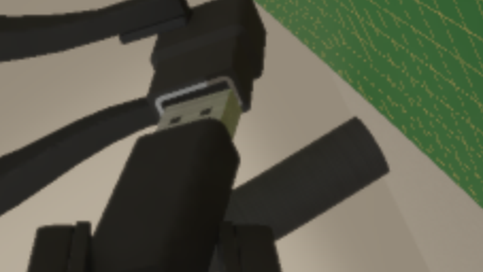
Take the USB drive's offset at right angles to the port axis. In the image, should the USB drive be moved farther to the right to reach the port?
No
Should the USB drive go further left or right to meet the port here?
left
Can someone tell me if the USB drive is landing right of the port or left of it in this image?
It's landing right of it.
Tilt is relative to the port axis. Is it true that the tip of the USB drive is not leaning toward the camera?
No
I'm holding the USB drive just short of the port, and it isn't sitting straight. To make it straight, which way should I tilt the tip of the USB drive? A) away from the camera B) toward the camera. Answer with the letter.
A
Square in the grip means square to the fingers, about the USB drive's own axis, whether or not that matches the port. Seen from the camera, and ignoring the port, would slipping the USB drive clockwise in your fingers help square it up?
Yes
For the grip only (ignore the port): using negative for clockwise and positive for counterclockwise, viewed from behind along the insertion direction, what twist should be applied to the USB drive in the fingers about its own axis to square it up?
-26°
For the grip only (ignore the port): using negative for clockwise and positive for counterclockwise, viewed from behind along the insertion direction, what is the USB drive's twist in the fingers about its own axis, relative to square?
26°
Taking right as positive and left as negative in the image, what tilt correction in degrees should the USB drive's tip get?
-5°
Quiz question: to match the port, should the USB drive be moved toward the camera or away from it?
Away from it
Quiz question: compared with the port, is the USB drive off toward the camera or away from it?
Toward it
